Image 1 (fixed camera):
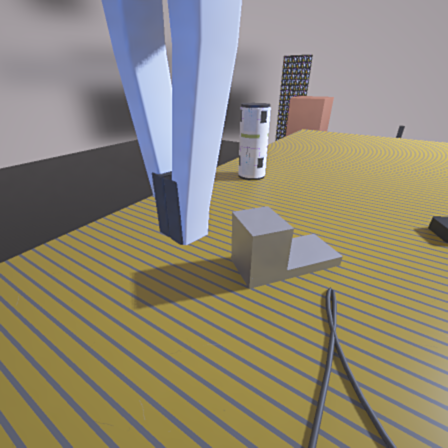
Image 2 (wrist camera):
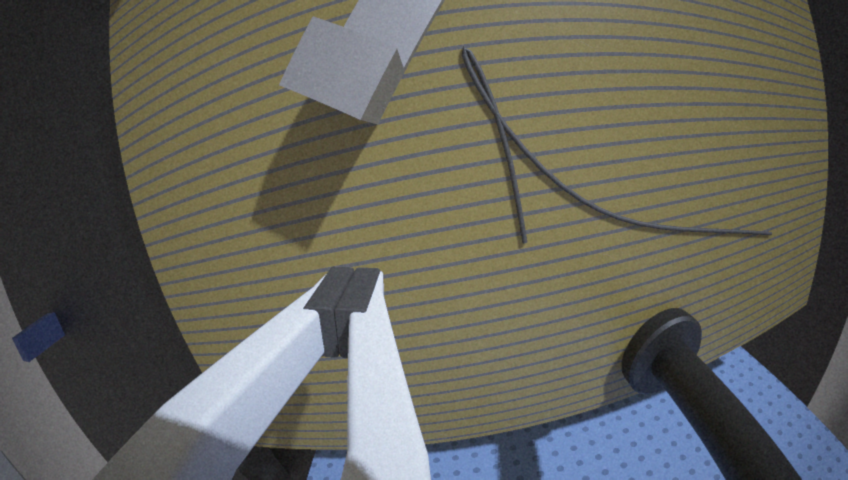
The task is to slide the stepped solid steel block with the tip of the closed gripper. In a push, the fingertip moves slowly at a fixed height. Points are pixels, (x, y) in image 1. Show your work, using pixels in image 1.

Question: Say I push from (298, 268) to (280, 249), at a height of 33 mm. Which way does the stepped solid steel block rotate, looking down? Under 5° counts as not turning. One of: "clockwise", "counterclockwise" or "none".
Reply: Center of mass: (270, 248)
The line of the push goes through the center of mass.
That leaves almost no lever to turn it.
Answer: none
